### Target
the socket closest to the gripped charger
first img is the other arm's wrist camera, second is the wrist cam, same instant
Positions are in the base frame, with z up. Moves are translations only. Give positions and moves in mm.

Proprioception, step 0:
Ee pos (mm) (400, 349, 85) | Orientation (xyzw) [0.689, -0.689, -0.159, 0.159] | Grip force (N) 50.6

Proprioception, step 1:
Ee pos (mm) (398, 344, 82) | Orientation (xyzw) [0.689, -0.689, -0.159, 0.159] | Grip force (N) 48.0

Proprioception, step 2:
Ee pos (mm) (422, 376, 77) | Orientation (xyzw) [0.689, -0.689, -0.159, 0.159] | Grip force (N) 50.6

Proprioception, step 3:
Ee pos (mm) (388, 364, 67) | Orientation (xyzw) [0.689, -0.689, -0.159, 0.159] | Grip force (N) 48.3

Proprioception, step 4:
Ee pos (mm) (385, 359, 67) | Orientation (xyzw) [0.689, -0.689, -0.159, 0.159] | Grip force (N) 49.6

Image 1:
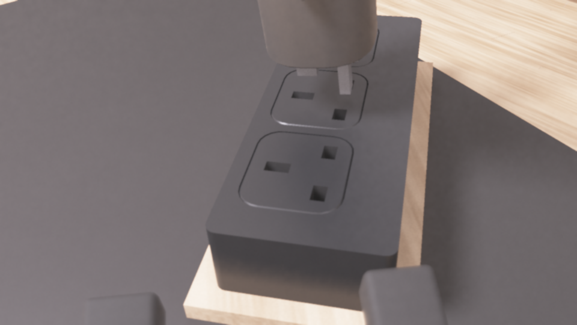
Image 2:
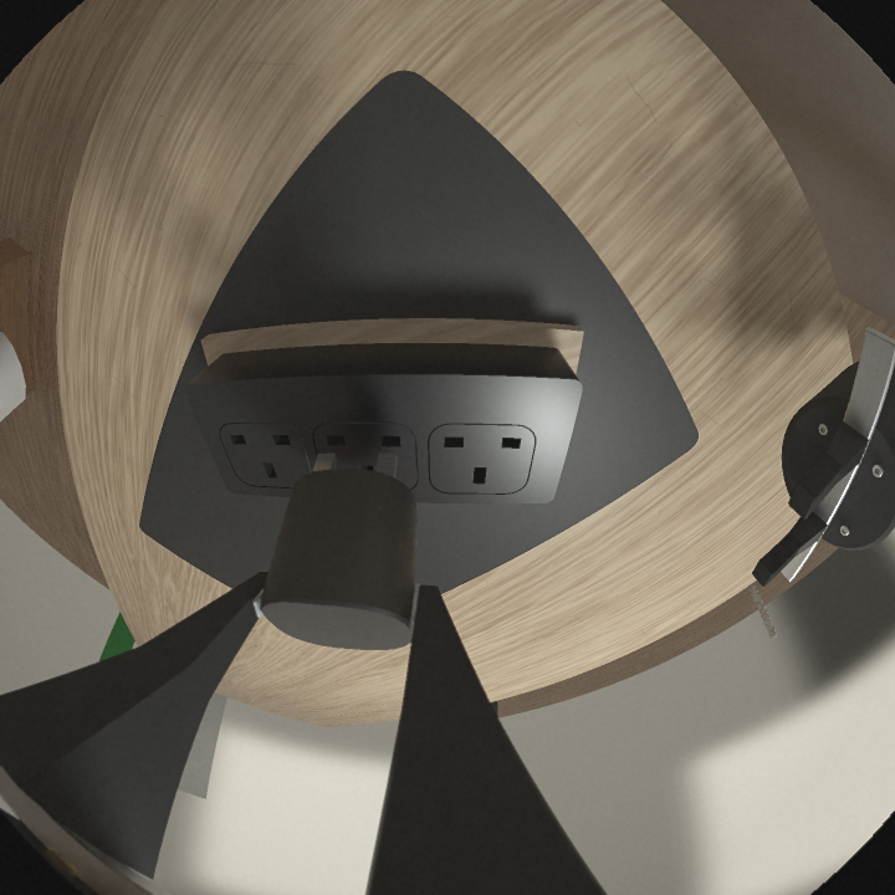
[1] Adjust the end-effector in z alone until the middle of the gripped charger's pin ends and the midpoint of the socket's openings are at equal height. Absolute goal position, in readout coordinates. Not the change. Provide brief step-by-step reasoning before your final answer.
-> Now at (385, 359, 67)
Move by (0, 0, -12)
x: 385 + 0 = 385
y: 359 + 0 = 359
z: 67 - 12 = 55
=> (385, 359, 55)
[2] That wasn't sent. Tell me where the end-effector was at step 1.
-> (398, 344, 82)
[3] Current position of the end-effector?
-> (385, 359, 67)
